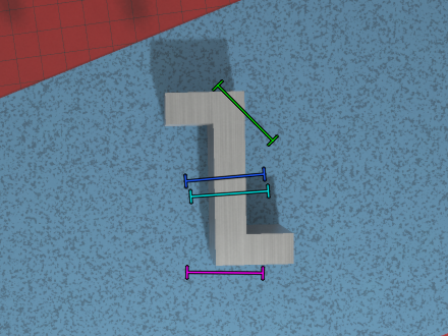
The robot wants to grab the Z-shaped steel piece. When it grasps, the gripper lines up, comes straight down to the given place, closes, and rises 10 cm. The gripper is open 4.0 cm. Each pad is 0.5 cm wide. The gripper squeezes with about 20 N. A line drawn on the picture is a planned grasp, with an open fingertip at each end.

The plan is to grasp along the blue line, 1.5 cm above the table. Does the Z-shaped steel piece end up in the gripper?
Yes.
